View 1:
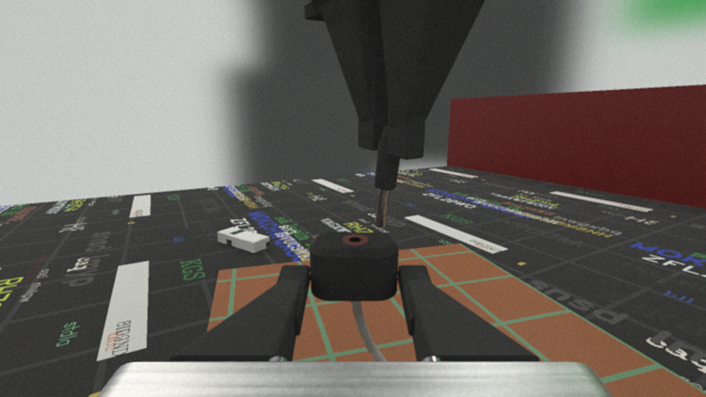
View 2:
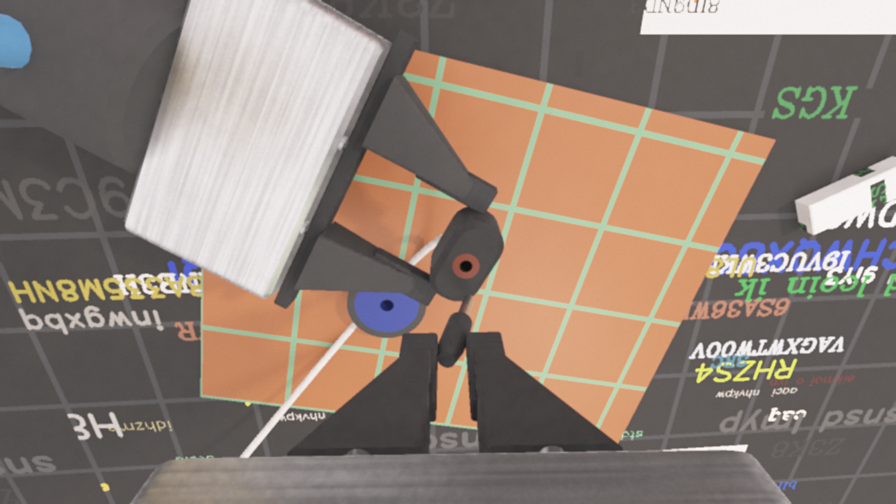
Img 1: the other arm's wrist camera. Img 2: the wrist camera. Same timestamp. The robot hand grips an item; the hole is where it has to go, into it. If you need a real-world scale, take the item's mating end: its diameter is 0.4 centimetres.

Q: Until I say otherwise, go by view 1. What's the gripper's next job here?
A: Tilt the item's tail end 4 degrees left and 12 degrees to the far side, pivoting on its tip. Shift the item 9.4 mm left and 7.2 mm to the near side. Then push it straight in.
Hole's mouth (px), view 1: (355, 239)
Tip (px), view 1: (380, 226)
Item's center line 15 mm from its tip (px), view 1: (384, 192)
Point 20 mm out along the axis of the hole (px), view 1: (355, 188)
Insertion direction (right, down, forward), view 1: [0.00, 0.95, 0.30]
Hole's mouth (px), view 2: (465, 266)
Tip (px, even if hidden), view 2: (469, 298)
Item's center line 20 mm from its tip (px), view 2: (459, 325)
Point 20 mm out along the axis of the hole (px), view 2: (468, 292)
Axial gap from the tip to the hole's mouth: 2.7 mm
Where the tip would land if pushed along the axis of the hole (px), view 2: (468, 295)
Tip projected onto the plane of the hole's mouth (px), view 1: (379, 232)
